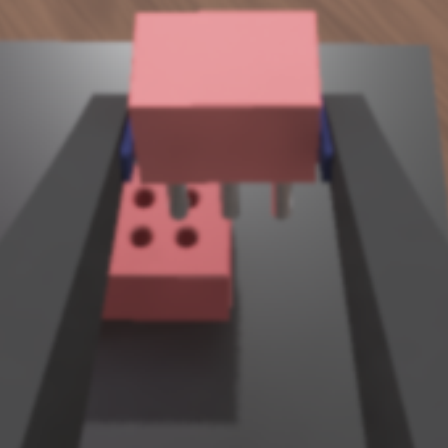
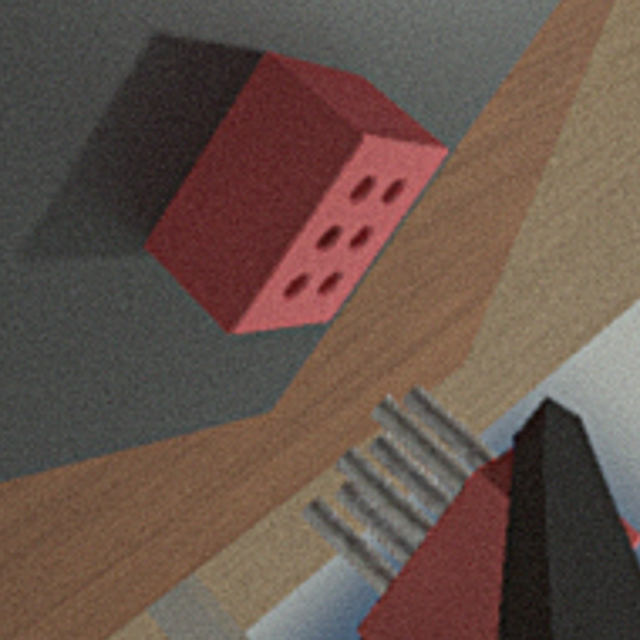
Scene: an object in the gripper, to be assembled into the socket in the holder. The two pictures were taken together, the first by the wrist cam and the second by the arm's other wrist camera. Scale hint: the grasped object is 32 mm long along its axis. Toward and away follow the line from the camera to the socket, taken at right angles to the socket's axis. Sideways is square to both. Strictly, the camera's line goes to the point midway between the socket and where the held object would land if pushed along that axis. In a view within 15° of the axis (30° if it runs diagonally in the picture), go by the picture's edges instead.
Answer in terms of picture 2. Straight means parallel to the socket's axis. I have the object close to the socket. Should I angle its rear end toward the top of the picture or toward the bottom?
Bottom
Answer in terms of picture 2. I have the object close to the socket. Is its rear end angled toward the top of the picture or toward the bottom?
Top
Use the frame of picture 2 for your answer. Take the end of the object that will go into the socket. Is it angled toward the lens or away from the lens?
Toward the lens
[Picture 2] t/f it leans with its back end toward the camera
false
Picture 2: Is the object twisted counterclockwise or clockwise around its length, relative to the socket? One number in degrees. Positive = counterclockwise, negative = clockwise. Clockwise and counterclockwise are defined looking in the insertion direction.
+1
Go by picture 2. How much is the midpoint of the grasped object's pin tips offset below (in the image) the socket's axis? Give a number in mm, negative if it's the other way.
+17.5
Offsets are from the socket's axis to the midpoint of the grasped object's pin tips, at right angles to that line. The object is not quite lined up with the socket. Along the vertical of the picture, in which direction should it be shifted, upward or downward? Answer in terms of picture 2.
Upward
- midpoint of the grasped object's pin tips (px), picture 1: [230, 190]
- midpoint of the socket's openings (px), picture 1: [142, 217]
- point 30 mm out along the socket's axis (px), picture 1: [128, 120]
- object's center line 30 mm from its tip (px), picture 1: [225, 66]
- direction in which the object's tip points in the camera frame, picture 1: [0.02, 0.61, 0.80]
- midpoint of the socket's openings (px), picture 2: [345, 238]
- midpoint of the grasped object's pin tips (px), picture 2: [361, 449]
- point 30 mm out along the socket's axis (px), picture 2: [509, 392]
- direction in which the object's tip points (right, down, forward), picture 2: [-0.74, -0.60, 0.30]
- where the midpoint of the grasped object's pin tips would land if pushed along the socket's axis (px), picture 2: [250, 335]
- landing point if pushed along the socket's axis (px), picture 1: [230, 254]
